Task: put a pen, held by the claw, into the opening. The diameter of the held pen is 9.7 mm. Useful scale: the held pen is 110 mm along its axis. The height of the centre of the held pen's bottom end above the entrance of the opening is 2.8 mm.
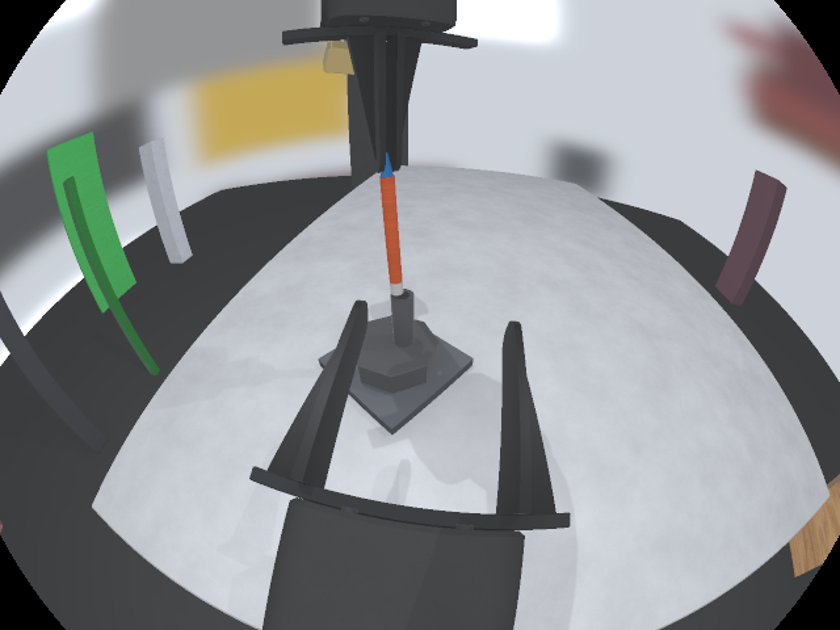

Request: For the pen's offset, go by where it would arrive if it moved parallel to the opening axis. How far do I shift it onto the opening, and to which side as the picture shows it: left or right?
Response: 3.9 mm to the right
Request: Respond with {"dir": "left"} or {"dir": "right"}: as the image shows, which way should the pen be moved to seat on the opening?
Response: {"dir": "right"}
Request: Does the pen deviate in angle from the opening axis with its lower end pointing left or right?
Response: right
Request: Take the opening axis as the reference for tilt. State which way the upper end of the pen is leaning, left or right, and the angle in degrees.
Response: Left, 2.8 degrees
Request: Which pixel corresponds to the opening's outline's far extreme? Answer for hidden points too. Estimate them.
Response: (402, 290)
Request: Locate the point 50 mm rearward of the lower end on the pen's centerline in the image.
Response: (391, 231)
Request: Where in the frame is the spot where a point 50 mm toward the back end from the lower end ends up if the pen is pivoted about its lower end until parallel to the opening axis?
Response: (395, 232)
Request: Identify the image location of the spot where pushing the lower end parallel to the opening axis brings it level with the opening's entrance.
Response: (397, 296)
